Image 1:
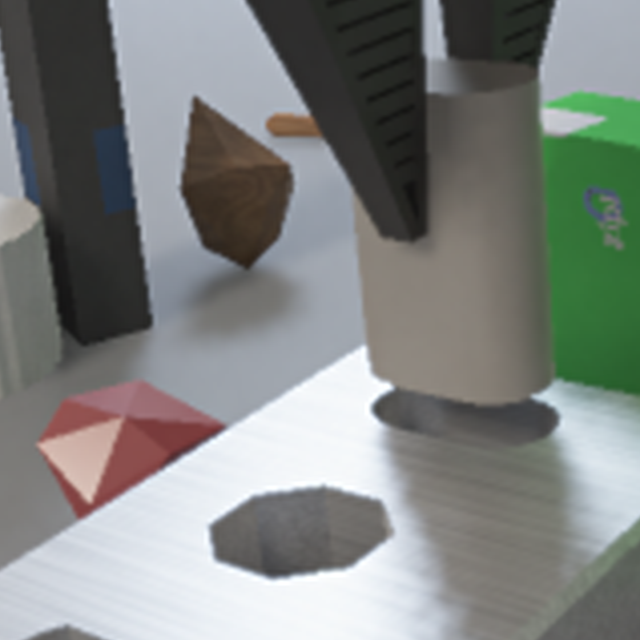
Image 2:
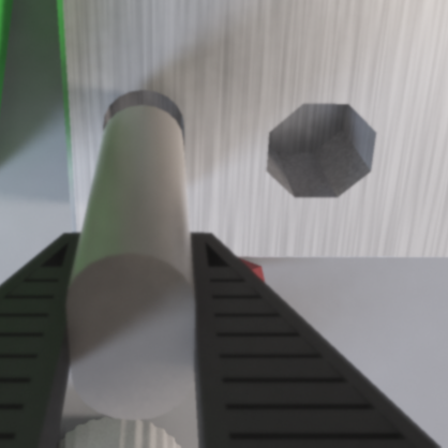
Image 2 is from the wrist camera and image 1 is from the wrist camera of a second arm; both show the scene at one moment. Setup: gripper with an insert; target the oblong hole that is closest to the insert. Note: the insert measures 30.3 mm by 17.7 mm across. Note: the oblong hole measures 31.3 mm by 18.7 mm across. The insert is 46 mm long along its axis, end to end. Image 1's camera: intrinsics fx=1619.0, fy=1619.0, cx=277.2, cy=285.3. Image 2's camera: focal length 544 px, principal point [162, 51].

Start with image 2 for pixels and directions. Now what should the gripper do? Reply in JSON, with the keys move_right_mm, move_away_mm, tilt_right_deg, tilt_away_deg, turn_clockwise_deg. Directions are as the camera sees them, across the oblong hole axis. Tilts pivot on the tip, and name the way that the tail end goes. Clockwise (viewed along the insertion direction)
{"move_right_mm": 0.0, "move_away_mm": -0.1, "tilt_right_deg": 0, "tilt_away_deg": 0, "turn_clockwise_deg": 0}
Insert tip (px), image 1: [459, 371]
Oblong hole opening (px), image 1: [463, 412]
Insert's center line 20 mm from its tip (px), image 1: [450, 248]
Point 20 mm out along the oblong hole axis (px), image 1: [455, 291]
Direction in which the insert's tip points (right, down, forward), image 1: [0.11, 0.93, 0.35]
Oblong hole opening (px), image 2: [143, 151]
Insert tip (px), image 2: [142, 167]
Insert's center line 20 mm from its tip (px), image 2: [139, 224]
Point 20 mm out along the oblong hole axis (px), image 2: [140, 202]
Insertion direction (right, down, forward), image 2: [0.00, -0.32, 0.95]
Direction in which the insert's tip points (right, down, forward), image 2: [0.00, -0.33, 0.95]
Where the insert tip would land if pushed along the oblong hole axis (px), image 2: [144, 152]
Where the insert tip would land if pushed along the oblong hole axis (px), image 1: [462, 412]
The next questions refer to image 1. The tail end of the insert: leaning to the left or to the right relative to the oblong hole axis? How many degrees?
0°
